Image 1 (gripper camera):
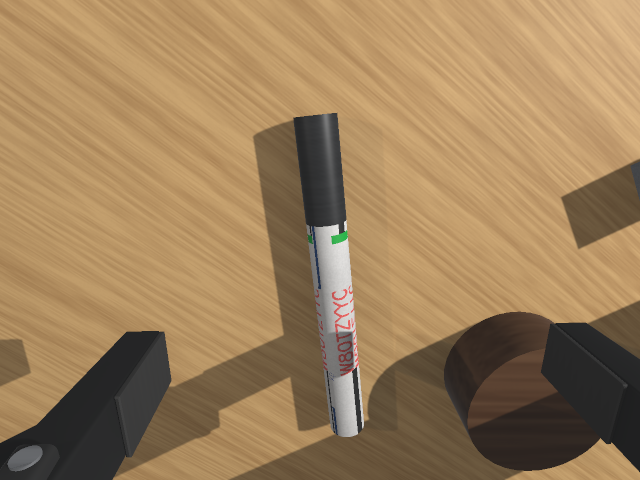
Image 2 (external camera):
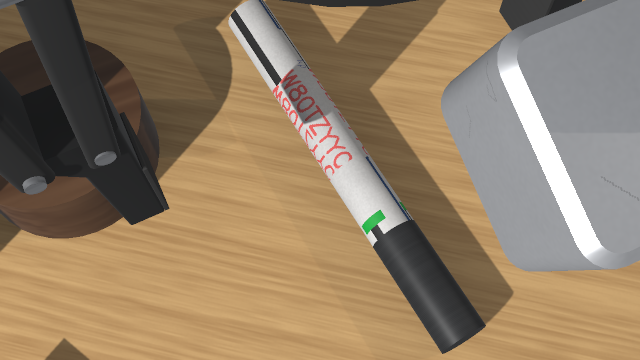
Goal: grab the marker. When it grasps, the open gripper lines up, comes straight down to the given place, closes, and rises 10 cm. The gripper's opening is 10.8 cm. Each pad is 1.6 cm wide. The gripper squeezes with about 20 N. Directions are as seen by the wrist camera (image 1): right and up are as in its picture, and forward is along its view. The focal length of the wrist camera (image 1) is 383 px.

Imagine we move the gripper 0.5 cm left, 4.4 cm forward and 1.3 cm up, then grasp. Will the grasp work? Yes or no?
No

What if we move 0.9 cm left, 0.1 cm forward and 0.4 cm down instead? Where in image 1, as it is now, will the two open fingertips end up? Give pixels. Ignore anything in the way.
(138, 369) and (513, 361)

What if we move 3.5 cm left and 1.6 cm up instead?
(45, 299) and (424, 292)

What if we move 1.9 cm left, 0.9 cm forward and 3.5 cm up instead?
(117, 232) and (468, 227)
